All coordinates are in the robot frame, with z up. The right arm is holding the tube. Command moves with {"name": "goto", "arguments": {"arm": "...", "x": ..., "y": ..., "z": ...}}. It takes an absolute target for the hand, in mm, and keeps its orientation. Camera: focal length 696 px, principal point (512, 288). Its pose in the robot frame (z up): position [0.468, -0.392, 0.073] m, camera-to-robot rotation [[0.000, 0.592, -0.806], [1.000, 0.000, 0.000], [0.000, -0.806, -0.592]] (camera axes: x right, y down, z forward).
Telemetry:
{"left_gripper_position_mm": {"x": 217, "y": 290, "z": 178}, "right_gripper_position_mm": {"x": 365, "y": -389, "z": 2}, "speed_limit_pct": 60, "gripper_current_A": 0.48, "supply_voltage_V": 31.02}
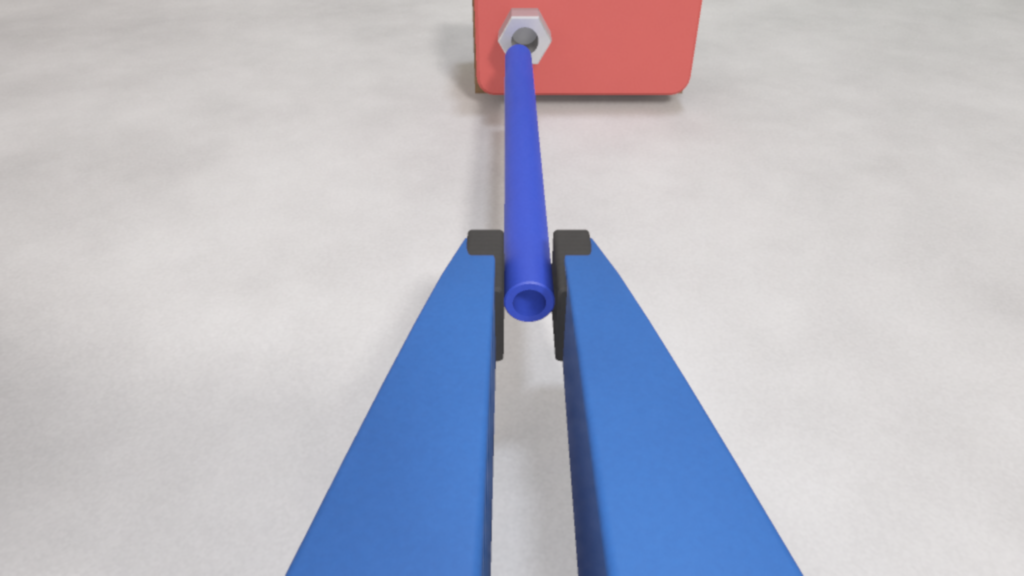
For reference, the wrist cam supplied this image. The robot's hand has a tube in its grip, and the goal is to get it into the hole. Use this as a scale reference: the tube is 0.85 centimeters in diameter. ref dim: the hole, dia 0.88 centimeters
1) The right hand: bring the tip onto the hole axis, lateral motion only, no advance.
{"name": "goto", "arguments": {"arm": "right", "x": 365, "y": -387, "z": 6}}
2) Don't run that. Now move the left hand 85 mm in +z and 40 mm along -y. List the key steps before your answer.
Now at {"x": 217, "y": 290, "z": 178}
Move by {"x": 0, "y": -40, "z": 85}
x: 217 + 0 = 217
y: 290 - 40 = 250
z: 178 + 85 = 263
=> {"name": "goto", "arguments": {"arm": "left", "x": 217, "y": 250, "z": 263}}
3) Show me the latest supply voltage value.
31.02 V
